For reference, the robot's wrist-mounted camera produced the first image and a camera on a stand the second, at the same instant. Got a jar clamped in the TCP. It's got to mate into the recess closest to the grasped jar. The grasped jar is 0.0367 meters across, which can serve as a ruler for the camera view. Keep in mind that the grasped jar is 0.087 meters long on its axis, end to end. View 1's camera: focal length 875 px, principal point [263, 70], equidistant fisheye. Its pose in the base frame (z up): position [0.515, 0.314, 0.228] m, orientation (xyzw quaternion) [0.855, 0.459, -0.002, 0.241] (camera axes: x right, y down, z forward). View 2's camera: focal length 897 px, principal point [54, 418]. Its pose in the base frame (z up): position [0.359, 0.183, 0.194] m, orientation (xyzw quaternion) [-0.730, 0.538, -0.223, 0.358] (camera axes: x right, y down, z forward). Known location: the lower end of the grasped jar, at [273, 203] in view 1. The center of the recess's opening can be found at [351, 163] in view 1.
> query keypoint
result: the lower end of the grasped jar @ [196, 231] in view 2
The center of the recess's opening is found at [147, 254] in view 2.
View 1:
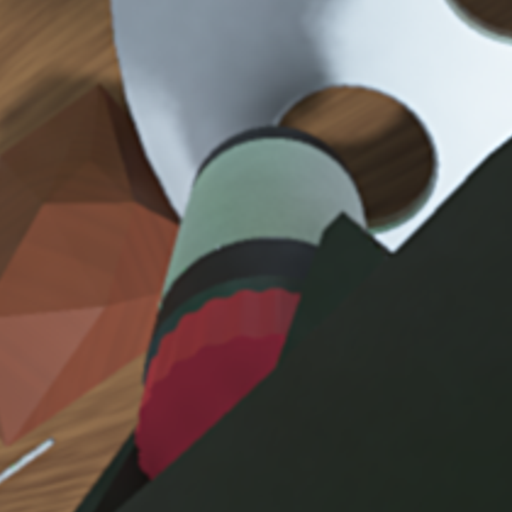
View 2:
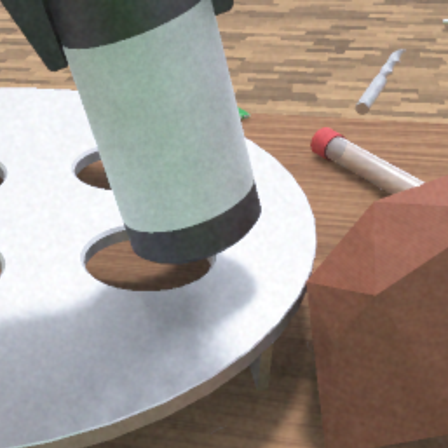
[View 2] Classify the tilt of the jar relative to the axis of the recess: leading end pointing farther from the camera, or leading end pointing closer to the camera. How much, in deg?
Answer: Closer, 1°

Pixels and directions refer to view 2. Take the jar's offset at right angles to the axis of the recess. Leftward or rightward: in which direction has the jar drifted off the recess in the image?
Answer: Rightward

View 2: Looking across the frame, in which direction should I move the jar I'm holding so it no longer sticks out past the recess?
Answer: To the left.

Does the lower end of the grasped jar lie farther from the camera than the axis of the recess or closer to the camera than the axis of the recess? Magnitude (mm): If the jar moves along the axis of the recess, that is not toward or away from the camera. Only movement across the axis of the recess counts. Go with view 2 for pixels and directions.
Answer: Closer, 8.0 mm

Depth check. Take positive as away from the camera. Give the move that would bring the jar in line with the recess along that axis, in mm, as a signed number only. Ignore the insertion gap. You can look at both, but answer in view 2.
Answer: +8.0

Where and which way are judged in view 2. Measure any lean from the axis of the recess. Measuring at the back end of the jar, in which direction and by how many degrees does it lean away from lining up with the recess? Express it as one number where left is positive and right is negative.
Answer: +17°

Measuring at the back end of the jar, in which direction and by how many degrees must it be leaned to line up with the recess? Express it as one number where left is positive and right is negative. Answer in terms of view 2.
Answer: -17°
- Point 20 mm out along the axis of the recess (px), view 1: [337, 212]
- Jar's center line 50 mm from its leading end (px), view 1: [272, 312]
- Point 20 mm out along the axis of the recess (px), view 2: [148, 192]
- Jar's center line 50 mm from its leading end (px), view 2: [145, 55]
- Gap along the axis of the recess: 12.1 mm
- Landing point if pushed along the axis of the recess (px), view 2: [194, 269]
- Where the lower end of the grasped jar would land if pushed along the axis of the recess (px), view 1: [285, 175]

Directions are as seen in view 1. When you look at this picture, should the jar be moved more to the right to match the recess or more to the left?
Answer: right

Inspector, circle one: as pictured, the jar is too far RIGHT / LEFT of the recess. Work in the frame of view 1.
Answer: Left
